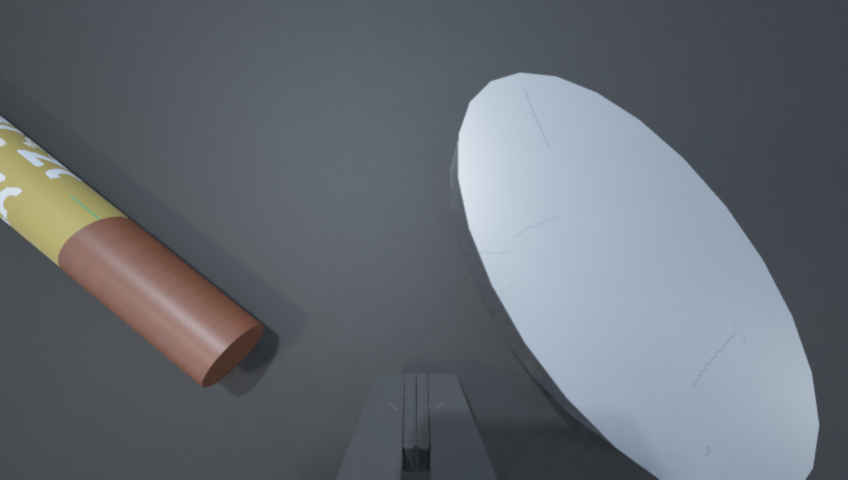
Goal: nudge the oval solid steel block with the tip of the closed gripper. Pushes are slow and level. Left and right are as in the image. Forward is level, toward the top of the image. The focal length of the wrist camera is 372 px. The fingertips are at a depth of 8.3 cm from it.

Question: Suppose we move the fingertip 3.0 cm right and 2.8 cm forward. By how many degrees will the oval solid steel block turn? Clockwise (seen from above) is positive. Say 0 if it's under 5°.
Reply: 18

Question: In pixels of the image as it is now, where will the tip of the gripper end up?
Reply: (541, 260)
